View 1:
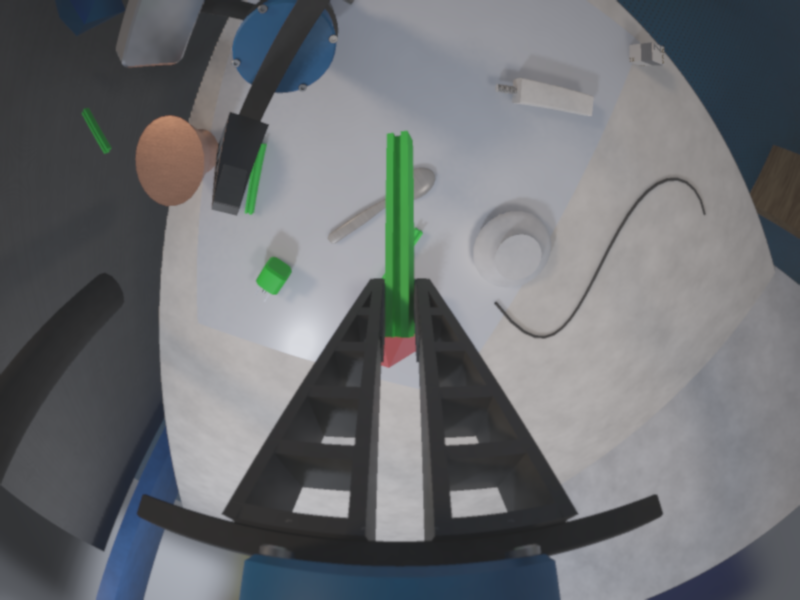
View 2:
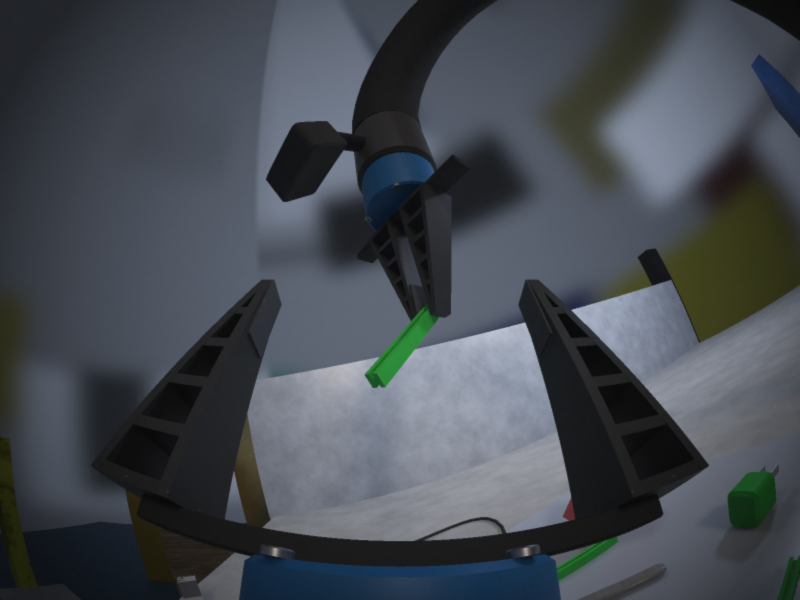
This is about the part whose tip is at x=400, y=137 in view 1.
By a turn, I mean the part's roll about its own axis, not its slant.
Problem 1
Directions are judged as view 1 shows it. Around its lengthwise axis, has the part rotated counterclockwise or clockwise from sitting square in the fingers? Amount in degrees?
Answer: counterclockwise, 17°

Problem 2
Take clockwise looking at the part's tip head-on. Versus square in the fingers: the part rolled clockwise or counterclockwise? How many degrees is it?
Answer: clockwise, 17°

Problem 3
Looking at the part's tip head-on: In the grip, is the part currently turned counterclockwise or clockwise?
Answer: clockwise

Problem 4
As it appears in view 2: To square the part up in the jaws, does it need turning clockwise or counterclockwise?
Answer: counterclockwise
